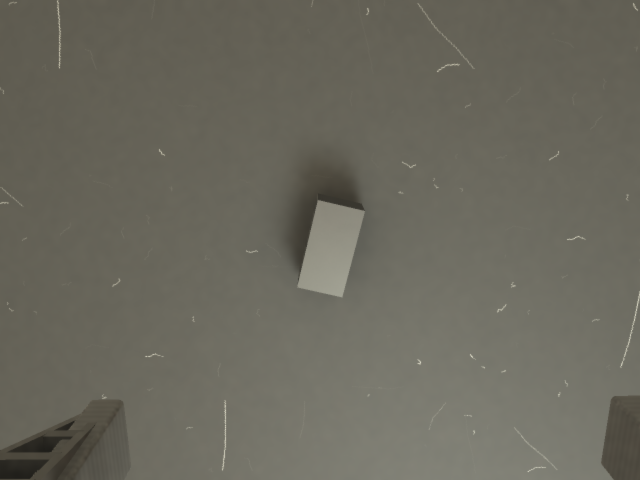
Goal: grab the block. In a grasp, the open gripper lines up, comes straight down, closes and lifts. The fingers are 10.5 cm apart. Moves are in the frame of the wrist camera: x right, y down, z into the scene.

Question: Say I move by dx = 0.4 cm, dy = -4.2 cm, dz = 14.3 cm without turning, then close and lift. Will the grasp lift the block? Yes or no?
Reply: Yes

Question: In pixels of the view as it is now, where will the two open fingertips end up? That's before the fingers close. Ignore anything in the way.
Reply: (243, 241) and (451, 240)

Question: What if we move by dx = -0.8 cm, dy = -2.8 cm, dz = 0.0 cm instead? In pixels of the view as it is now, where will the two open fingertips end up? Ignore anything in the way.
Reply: (92, 308) and (569, 304)

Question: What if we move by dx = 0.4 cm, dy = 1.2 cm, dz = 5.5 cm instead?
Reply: (203, 408) and (522, 405)
